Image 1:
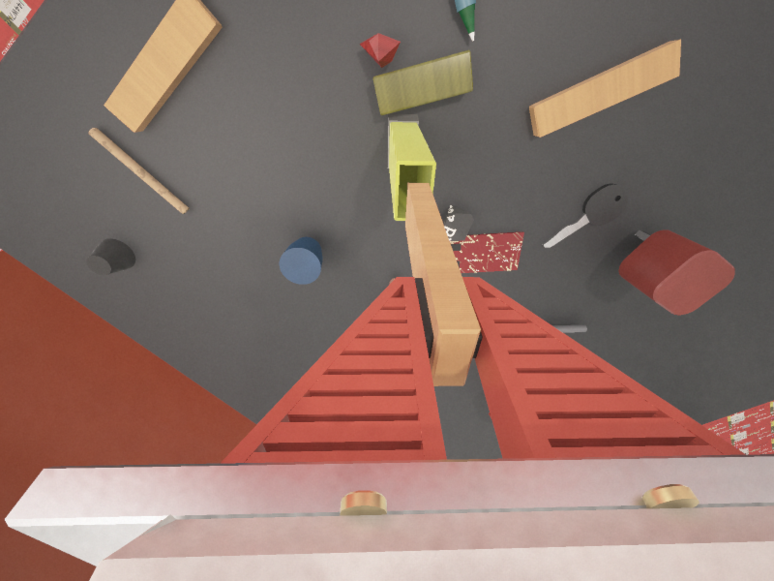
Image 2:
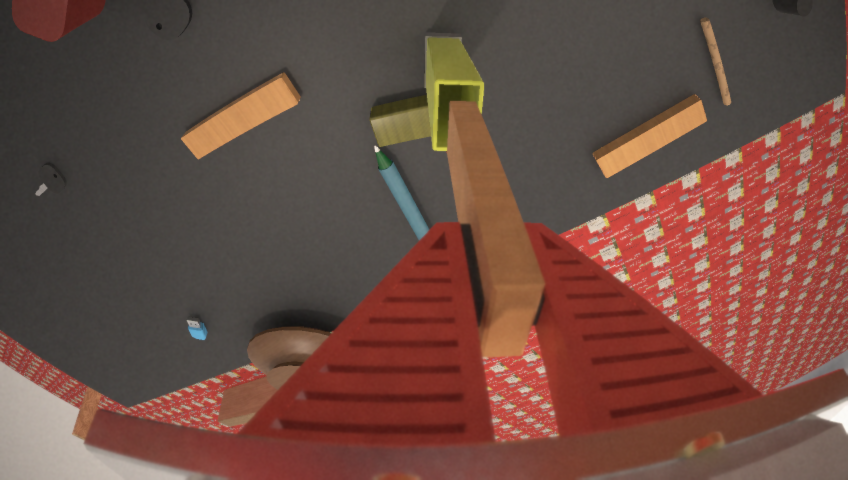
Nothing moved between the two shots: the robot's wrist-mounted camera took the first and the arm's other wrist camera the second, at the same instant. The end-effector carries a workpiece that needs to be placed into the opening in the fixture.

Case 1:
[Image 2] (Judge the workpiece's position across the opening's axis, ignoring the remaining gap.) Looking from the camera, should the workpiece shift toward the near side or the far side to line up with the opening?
Far side
